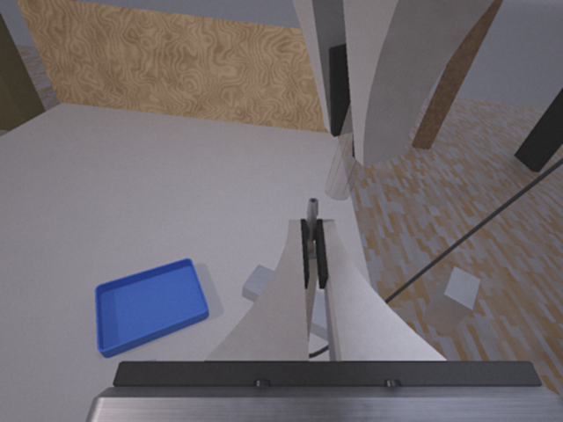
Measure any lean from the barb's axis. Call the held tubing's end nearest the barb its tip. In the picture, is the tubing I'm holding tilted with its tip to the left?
Yes
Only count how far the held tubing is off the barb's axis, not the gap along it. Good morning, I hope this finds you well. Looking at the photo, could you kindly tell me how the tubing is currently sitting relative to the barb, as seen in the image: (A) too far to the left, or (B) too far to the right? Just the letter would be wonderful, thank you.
B
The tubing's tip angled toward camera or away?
away
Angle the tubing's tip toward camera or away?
toward
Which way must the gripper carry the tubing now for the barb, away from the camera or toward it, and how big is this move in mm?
Toward the camera, 4 mm.
